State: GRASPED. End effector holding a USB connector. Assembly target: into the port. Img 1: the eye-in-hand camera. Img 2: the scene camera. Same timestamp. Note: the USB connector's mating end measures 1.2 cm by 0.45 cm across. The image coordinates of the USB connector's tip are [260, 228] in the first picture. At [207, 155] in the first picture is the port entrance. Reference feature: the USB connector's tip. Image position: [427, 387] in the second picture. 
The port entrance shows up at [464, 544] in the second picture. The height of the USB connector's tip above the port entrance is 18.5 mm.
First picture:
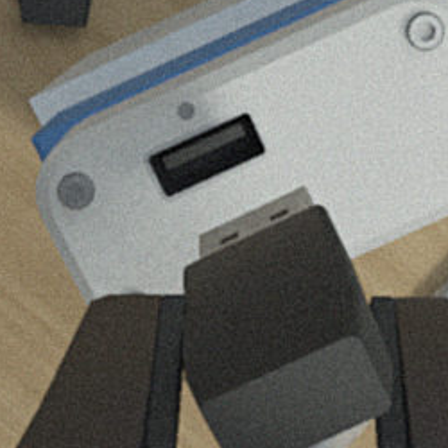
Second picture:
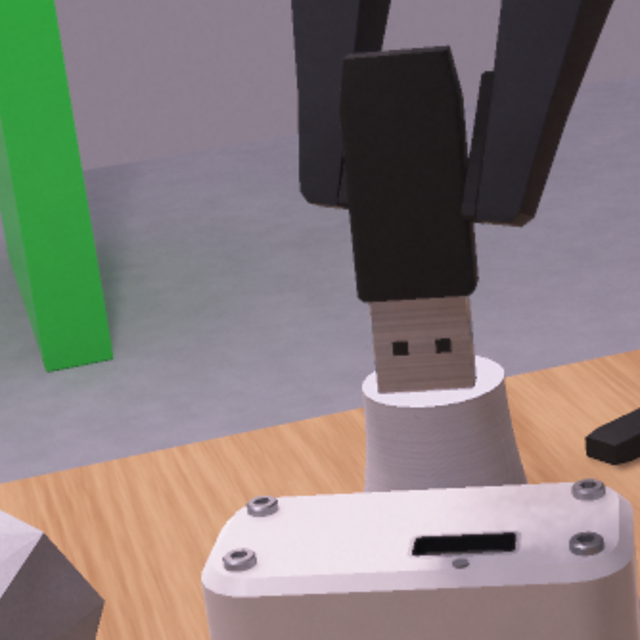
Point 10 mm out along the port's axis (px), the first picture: [205, 170]
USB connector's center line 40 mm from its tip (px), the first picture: [294, 399]
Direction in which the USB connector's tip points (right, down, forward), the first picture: [-0.11, -0.39, 0.92]
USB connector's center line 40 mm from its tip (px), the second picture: [397, 63]
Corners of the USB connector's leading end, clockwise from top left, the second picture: [381, 385], [477, 379], [474, 389], [377, 395]
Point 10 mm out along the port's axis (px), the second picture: [456, 470]
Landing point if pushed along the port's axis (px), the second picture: [442, 522]
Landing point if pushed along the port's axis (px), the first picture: [257, 194]

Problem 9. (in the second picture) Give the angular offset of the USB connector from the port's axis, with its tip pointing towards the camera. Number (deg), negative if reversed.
6

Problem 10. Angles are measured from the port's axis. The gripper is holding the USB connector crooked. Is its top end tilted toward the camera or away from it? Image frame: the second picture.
away

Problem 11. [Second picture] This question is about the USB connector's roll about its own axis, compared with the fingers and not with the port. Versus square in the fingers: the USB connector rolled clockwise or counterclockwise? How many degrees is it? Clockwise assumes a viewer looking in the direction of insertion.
Counterclockwise, 26 degrees

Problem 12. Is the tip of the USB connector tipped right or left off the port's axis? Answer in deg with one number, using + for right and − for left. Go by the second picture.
-1

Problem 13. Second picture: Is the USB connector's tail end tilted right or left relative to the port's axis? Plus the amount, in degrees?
Right, 1 degree

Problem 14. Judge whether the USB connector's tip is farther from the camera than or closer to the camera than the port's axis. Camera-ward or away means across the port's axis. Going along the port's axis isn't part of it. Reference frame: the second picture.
Farther

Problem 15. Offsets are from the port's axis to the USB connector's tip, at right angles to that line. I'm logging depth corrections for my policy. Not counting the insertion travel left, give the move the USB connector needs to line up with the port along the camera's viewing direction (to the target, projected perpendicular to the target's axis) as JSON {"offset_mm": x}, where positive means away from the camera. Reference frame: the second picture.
{"offset_mm": -7}

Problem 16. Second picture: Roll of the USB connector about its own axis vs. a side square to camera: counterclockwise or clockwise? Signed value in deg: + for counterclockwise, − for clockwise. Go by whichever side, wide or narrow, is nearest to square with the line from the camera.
-7

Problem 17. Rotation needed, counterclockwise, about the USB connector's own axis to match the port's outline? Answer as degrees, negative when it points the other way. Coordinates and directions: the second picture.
-1

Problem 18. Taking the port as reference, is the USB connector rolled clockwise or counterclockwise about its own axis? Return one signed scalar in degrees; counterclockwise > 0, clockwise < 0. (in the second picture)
1

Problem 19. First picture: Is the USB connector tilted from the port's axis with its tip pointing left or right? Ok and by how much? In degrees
Left, 2 degrees

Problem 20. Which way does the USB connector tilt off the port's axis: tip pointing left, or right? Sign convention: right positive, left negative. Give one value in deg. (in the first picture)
-2
